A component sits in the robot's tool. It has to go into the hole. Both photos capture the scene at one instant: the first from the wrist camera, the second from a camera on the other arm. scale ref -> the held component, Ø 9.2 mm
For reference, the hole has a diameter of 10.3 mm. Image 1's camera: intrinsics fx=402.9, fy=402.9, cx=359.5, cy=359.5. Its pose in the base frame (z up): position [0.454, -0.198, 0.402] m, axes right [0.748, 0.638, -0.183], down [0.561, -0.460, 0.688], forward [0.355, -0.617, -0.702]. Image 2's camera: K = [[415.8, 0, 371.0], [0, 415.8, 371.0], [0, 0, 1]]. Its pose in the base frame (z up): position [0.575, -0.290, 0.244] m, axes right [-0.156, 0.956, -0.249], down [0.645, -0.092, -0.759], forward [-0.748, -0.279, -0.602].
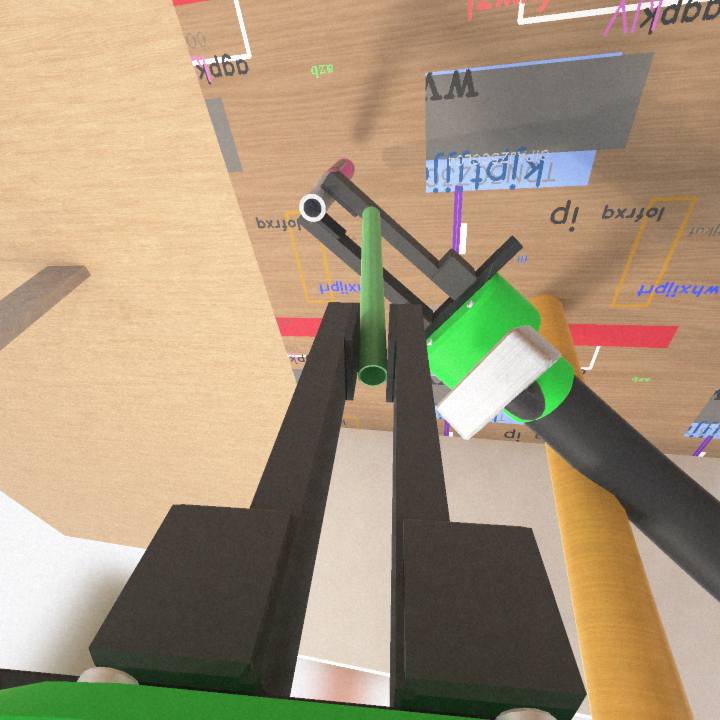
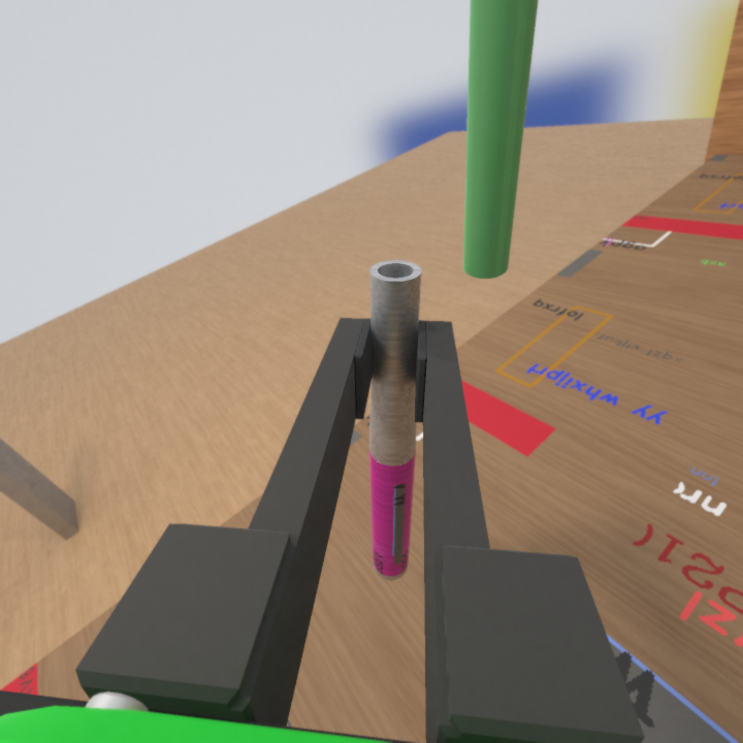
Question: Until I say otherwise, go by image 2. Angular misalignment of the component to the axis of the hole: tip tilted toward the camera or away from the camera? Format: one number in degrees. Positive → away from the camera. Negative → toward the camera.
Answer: +9
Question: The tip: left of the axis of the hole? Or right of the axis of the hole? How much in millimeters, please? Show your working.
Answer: Tip at [485, 266], hole at [395, 270]
Gap along the axis ≈ 12.8 mm
Pushed straight in, it lands at [477, 319]
Its miss has a component of 84.3 px right
Scale that way ≈ 3.91 px/mm
Offset = 84.3 / 3.91 = 21.6 mm
So: Right, 21.6 mm
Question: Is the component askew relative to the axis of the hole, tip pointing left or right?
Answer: Right
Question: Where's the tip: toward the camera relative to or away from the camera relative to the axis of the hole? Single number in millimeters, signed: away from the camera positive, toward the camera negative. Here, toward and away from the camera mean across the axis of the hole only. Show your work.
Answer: Image 2: tip at [485, 266], hole at [395, 270]
Image 1: tip at [371, 215], hole at [312, 208]
Let g be the gap along the axis, d the offset away from image 2's camera, and s the offset to the right in image 2
s ≈ 21.5 mm
In image 2 it looks 0.9 mm out along the axis: 0.92 g + 0.4 d - 0.04 s = 0.9
In image 1 it looks 24.6 mm across the axis (right is positive): -1.0 d - 0.03 s = 24.6
Solving: g = 12.9 mm, d = -25.2 mm
So: -25.2
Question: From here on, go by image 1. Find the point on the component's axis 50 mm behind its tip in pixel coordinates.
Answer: [371, 263]
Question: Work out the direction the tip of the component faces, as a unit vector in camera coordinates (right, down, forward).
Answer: [0.02, -0.68, 0.74]
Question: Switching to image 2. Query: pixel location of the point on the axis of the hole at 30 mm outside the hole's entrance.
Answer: [397, 153]
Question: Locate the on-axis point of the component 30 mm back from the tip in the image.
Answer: [496, 103]
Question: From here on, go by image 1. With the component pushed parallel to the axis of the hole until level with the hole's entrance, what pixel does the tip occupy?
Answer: [372, 210]
